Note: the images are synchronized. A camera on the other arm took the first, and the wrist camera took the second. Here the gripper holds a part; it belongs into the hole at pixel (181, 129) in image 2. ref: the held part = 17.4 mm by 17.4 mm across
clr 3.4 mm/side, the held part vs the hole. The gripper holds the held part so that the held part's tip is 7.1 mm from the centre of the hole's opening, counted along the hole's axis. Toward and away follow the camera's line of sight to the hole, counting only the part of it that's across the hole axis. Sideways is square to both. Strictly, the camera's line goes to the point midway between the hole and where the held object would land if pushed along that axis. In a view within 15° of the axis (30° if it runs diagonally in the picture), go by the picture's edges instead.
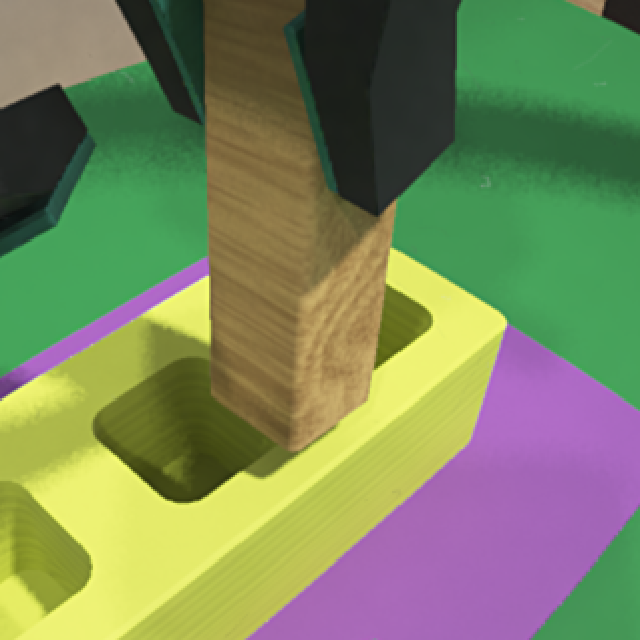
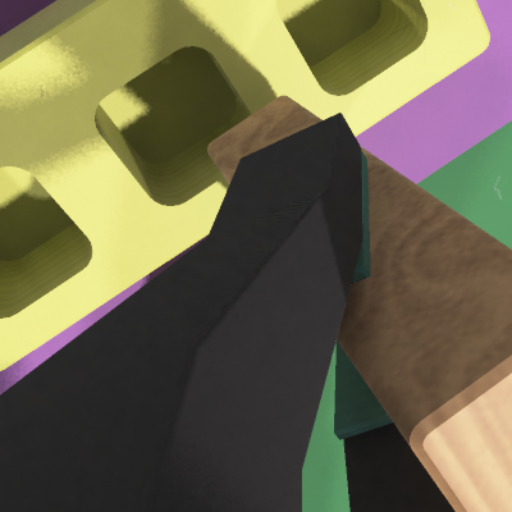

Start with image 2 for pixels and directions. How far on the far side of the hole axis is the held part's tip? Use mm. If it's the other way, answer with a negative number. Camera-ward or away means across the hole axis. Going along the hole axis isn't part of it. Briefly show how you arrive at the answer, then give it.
Image 2: tip at (270,157), hole at (181,129)
Image 1: tip at (290,397), hole at (188,425)
Let g be the gap along the axis, d the offset away from image 2's camera, and s the offset to the right in image 2
s ≈ 11.0 mm
In image 2 it looks 10.7 mm out along the axis: 0.31 g + 0.94 d - 0.12 s = 10.7
In image 1 it looks 3.3 mm out along the axis: 0.66 g - 0.6 d + 0.44 s = 3.3
Solving: g = 7.1 mm, d = 10.4 mm
Final answer: 10.4
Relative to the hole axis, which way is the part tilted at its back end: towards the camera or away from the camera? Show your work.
Tip at (270,157)
50 mm back along its center line: (368,260)
If it were straight, that would be at (363,286)
The difference has a component of 18.8 px towards the camera
At about 6.75 px/mm, that's 18.8 / 6.75 = 2.8 mm
Its back end leans asin(2.8 / 50) = 3° that way, so its tip points away from the camera
Final answer: towards
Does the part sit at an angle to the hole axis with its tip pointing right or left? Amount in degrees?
left, 2°
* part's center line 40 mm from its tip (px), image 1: (305,148)
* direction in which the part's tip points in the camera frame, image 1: [0.02, 0.68, 0.73]
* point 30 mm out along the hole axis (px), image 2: (208,188)
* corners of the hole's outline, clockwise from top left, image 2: (82,111), (200,34), (271,145), (164,216)
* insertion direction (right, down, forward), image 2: [-0.32, -0.41, 0.85]
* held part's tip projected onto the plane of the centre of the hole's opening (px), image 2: (261,145)
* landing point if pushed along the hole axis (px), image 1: (287,429)
